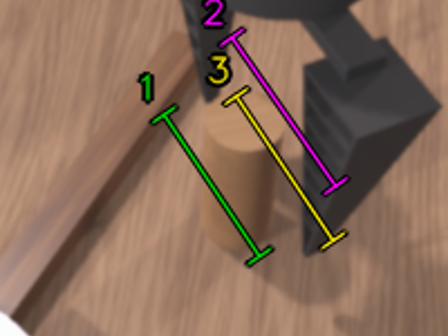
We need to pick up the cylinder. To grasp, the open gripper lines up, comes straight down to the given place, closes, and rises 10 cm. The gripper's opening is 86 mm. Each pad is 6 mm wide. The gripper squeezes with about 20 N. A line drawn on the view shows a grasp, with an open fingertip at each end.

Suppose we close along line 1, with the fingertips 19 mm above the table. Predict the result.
It's held firmly, and lifts cleanly.
